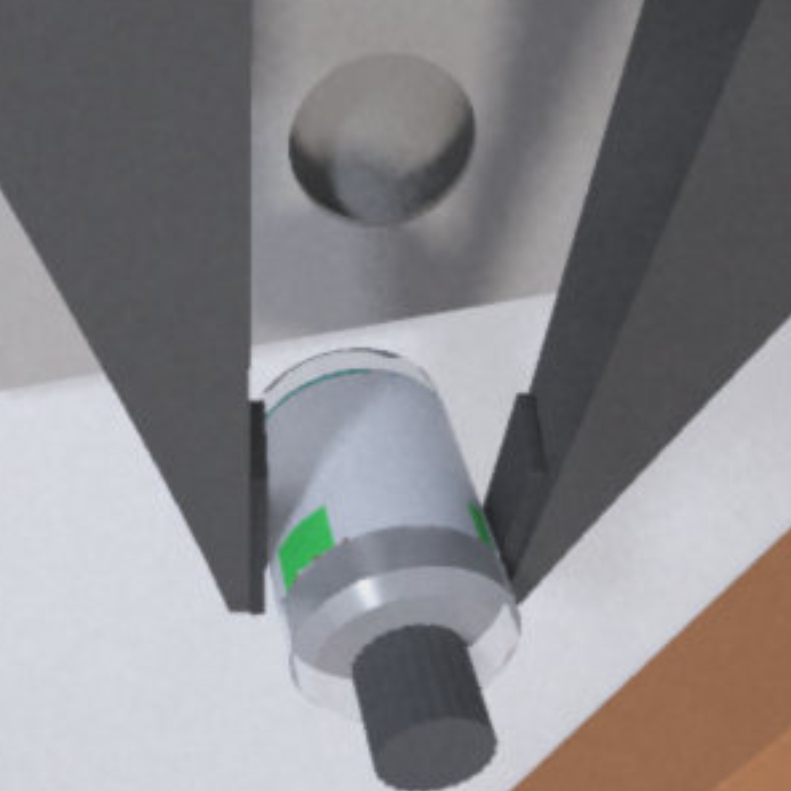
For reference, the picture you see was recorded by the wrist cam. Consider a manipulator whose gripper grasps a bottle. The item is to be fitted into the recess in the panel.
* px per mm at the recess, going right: 7.3
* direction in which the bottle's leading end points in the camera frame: [-0.14, -0.72, 0.68]
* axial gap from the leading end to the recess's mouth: 4.05 cm
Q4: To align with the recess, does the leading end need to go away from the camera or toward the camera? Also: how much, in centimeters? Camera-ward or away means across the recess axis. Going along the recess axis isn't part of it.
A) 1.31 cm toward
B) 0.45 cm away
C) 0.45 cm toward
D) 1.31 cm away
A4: A
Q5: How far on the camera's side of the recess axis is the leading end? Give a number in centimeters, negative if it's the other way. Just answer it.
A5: -1.31
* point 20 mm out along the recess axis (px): (397, 223)
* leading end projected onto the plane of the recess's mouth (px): (319, 240)
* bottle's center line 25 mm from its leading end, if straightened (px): (359, 563)
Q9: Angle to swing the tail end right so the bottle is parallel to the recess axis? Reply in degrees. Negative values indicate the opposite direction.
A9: -6
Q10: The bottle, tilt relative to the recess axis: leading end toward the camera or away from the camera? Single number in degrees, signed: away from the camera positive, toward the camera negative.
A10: -1
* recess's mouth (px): (382, 144)
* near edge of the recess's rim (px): (370, 54)
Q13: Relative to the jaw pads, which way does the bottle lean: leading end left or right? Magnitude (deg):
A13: 6° left
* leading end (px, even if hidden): (341, 419)
